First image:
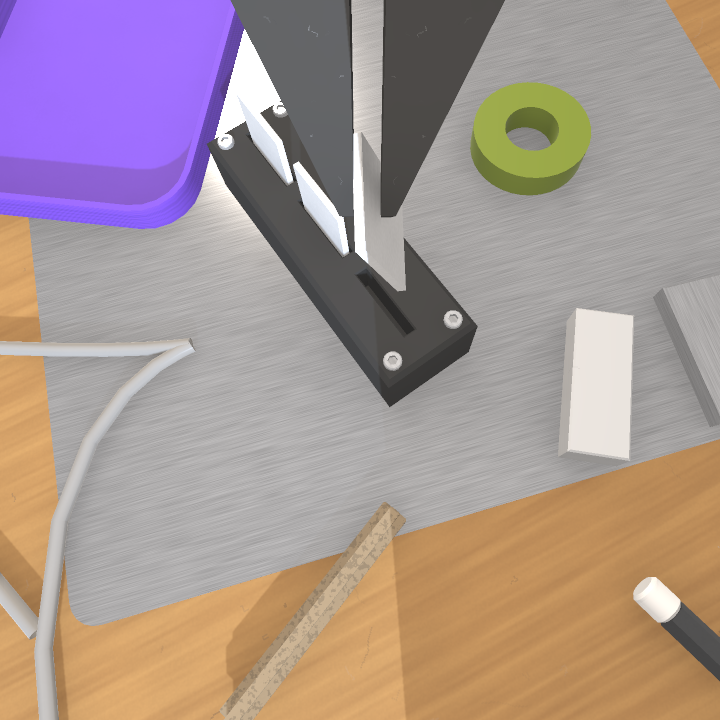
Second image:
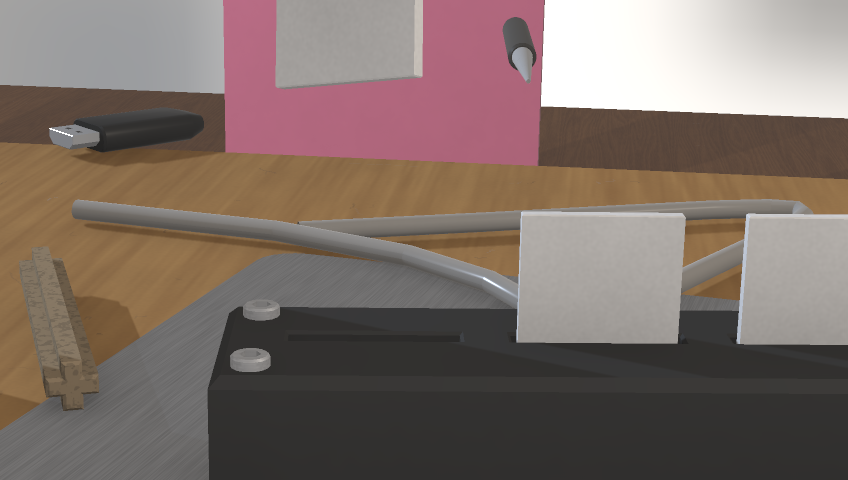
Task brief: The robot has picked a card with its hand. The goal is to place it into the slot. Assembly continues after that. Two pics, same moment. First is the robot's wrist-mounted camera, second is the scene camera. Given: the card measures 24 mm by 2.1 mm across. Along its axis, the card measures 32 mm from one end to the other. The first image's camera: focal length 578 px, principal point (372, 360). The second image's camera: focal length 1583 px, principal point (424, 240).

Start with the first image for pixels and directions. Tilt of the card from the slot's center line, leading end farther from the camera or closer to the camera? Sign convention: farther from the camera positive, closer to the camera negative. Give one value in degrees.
10.5
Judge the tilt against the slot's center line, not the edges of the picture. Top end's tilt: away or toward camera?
toward
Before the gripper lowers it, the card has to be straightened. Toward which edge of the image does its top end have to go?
Right
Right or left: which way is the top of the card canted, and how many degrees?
Left, 15.0 degrees
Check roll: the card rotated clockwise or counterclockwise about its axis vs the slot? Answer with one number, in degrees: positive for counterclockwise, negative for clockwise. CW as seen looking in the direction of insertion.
-35.0
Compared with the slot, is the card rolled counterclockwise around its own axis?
No
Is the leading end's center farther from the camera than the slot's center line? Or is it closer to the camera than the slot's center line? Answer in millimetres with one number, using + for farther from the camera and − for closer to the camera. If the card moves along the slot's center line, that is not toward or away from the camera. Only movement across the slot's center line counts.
-2
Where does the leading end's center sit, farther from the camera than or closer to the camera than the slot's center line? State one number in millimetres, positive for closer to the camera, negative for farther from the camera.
2
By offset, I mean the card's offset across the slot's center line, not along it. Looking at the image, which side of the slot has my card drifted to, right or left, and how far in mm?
Right, 4 mm
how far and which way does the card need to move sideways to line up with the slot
4 mm left
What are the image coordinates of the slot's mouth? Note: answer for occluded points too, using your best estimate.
(384, 301)
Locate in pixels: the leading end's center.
(399, 243)
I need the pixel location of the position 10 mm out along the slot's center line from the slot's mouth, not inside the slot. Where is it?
(384, 287)
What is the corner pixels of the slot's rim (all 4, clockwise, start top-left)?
(356, 274), (366, 267), (414, 329), (404, 336)
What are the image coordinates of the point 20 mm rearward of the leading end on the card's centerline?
(376, 213)
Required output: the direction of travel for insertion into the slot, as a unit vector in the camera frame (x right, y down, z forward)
[0.04, 0.31, 0.95]
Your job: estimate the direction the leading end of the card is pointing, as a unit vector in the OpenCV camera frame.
[0.30, 0.13, 0.95]
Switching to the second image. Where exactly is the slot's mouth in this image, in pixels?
(374, 336)
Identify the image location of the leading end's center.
(347, 83)
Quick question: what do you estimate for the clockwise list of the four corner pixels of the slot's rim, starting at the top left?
(288, 331), (459, 332), (461, 341), (287, 339)
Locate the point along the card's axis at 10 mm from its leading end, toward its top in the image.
(347, 12)
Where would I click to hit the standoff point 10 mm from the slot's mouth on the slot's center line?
(374, 271)
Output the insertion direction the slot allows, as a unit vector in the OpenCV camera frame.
[-0.02, 0.96, 0.27]
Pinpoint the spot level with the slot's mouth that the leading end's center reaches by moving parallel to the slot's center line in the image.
(345, 341)
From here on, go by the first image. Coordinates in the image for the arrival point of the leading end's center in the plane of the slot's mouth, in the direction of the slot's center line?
(399, 306)
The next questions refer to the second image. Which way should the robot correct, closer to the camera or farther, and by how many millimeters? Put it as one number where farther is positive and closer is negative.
+2 mm
